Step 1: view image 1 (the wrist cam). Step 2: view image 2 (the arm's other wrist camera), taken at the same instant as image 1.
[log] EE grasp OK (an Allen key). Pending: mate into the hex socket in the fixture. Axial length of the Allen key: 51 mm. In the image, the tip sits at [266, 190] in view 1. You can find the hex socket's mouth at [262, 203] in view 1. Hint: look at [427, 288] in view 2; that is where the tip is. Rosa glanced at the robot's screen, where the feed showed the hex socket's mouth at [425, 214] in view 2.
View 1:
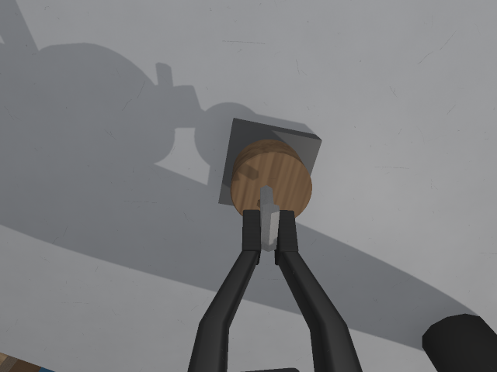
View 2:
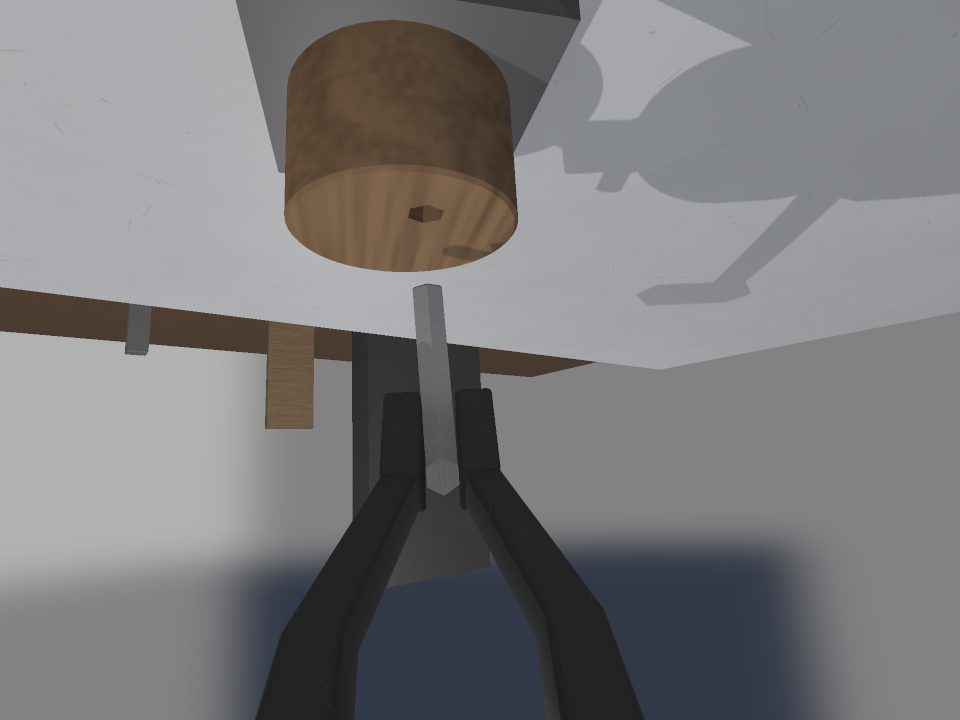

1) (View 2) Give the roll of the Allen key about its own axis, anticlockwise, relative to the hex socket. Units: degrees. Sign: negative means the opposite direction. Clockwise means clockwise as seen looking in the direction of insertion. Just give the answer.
10

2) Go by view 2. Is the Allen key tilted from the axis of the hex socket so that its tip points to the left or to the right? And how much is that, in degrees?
left, 3 deg

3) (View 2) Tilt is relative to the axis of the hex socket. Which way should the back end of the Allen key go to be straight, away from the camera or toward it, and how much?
Away from the camera, 2 degrees.

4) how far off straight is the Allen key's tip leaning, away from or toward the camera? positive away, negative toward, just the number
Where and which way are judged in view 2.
+2°

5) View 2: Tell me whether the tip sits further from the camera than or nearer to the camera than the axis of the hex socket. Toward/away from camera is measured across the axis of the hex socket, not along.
further

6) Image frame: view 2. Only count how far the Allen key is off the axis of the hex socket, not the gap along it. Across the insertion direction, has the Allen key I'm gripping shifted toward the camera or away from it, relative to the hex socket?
It has shifted away from the camera.
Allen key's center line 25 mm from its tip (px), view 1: [267, 212]
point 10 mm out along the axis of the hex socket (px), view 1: [263, 210]
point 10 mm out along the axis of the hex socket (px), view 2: [427, 255]
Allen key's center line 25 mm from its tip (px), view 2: [435, 385]
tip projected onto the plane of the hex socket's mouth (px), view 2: [425, 243]
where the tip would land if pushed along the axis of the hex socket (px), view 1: [264, 182]
